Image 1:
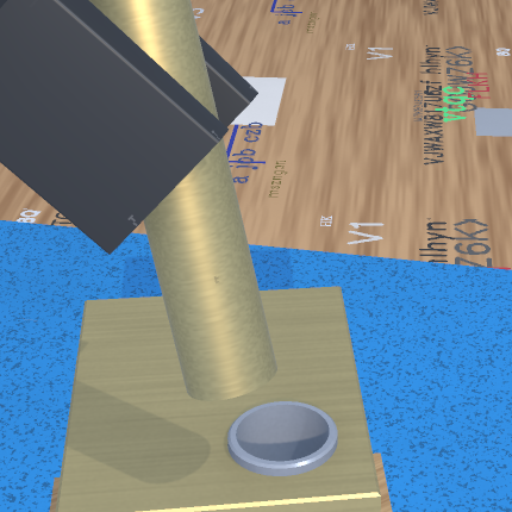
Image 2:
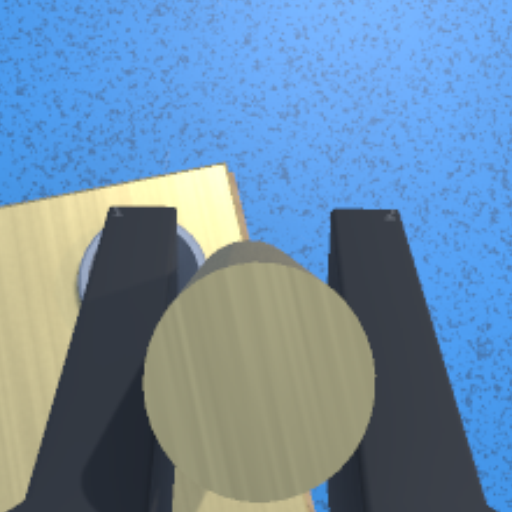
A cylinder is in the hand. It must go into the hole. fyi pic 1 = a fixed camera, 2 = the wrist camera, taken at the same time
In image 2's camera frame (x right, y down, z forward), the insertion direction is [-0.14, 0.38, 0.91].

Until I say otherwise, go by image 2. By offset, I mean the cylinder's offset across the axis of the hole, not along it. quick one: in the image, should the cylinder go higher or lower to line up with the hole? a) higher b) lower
a

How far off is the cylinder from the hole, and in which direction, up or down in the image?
5 mm down

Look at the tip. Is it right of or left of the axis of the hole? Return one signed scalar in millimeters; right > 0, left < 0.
12

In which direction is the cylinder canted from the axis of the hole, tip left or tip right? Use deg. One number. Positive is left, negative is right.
-7

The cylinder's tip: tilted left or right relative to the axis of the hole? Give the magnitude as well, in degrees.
right, 7°

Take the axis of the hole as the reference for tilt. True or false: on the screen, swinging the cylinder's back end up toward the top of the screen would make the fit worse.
False

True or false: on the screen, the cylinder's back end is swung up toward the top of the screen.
False
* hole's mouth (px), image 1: (282, 432)
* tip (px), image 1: (232, 378)
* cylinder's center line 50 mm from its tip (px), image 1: (154, 60)
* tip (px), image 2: (249, 298)
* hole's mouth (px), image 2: (144, 278)
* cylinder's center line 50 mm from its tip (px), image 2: (254, 339)
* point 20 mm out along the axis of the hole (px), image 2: (154, 247)
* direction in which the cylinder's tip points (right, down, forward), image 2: [-0.01, 0.16, 0.99]
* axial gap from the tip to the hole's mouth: 18 mm
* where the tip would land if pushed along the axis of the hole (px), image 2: (230, 320)
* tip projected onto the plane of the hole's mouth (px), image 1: (235, 475)

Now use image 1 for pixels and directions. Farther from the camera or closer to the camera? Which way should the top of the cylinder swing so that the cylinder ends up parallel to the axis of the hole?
closer

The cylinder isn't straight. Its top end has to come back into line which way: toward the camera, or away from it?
toward
